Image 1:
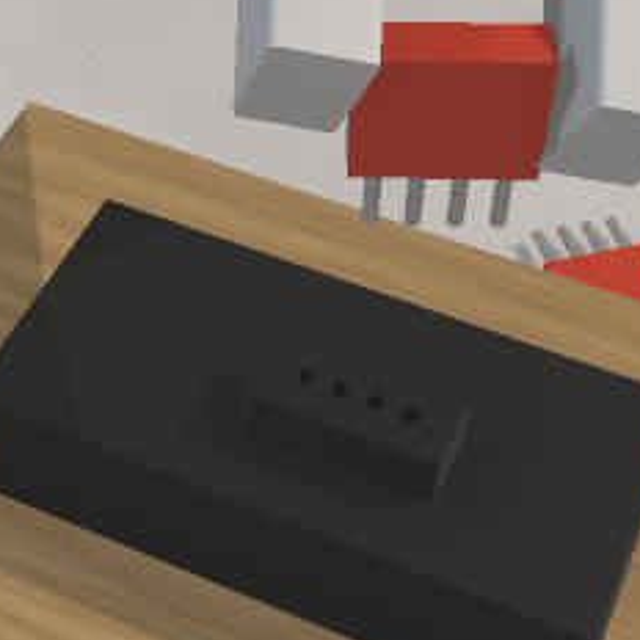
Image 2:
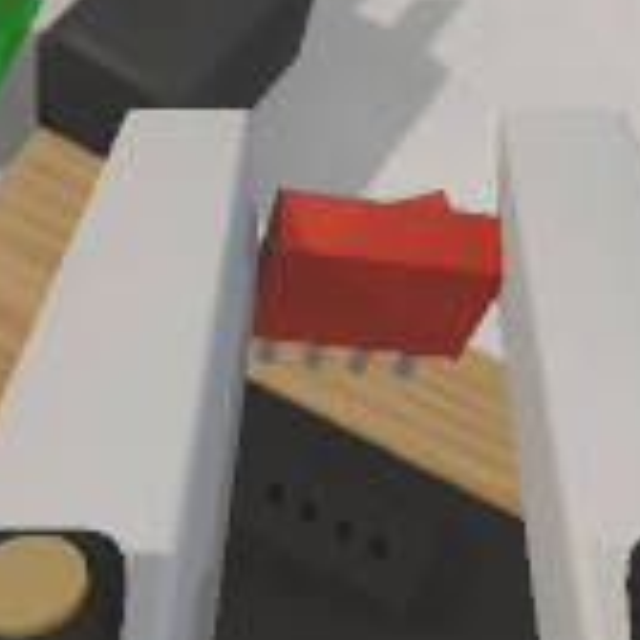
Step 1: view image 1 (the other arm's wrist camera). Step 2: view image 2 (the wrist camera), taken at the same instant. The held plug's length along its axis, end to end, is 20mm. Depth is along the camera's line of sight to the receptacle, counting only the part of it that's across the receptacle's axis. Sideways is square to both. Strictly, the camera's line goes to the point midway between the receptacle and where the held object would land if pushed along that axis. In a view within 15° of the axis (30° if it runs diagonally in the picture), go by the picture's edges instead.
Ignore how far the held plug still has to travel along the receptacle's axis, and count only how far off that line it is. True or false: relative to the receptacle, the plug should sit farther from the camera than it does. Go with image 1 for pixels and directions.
True
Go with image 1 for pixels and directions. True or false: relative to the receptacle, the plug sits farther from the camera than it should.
False
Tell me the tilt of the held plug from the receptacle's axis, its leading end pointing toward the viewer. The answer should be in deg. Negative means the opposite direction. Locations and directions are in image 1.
0
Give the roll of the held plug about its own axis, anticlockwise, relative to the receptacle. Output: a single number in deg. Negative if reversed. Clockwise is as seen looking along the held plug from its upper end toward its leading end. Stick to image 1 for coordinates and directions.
24
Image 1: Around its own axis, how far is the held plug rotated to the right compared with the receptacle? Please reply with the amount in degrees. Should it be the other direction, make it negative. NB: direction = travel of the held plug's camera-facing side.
24
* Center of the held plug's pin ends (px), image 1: [433, 220]
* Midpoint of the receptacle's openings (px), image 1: [357, 394]
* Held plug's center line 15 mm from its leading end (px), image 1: [450, 84]
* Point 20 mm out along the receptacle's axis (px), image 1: [371, 247]
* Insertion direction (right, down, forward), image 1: [0.01, 0.73, 0.68]
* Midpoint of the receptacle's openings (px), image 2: [328, 519]
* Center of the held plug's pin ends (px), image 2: [334, 363]
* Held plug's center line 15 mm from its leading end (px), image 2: [378, 265]
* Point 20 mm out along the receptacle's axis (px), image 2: [377, 432]
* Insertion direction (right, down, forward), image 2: [-0.21, 0.54, 0.81]
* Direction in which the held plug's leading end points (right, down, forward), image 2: [-0.21, 0.54, 0.81]
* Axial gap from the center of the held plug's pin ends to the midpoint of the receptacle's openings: 26.1 mm
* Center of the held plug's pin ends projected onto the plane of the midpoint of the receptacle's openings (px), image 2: [278, 488]
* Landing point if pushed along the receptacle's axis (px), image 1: [408, 417]
